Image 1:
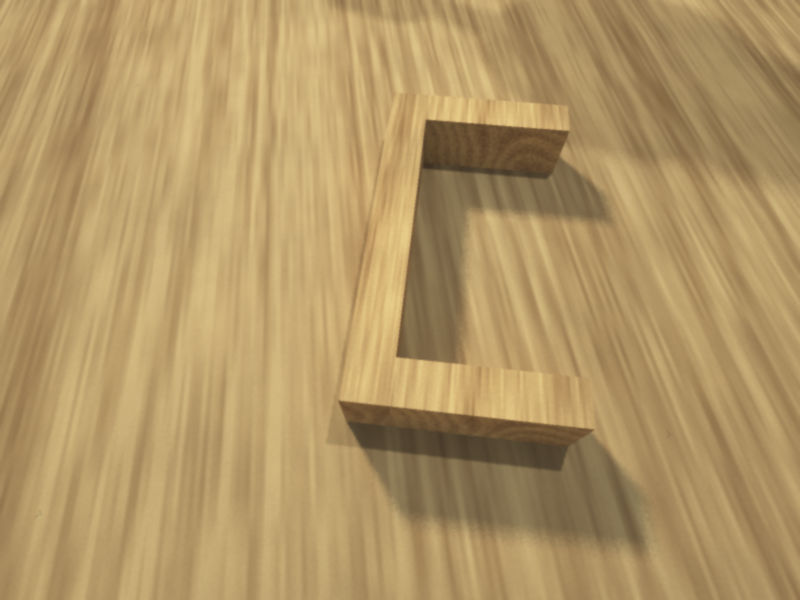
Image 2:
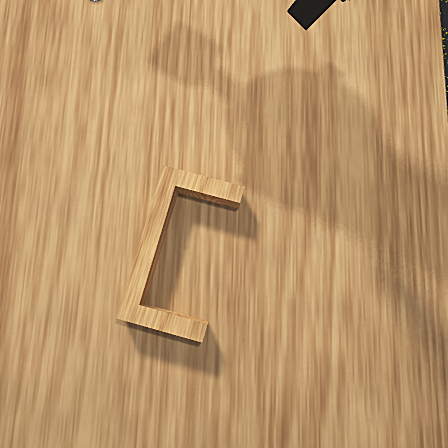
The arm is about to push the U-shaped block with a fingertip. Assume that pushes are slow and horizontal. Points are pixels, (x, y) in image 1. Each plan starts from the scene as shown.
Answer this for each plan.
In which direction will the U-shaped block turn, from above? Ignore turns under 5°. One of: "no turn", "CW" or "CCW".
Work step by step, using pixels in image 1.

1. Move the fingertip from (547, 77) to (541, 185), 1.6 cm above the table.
Center of mass: (437, 242)
Looking along the push, its line passes 3.9 cm left of the center of mass.
Pushing on the left turns it clockwise.
Answer: CW

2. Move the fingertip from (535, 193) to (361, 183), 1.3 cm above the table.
Center of mass: (437, 242)
Looking along the push, its line passes 2.7 cm right of the center of mass.
Pushing on the right turns it counterclockwise.
Answer: CCW

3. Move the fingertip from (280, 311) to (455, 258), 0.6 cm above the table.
Center of mass: (437, 242)
Looking along the push, its line passes 0.6 cm right of the center of mass.
Pushing on the right turns it counterclockwise.
Answer: CCW

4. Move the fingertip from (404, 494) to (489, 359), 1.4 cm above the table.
Center of mass: (437, 242)
Looking along the push, its line passes 4.1 cm right of the center of mass.
Pushing on the right turns it counterclockwise.
Answer: CCW

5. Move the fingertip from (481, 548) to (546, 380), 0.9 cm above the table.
Center of mass: (437, 242)
Looking along the push, its line passes 5.7 cm right of the center of mass.
Pushing on the right turns it counterclockwise.
Answer: CCW

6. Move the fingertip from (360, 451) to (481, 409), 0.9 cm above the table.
Center of mass: (437, 242)
Looking along the push, its line passes 6.6 cm right of the center of mass.
Pushing on the right turns it counterclockwise.
Answer: CCW
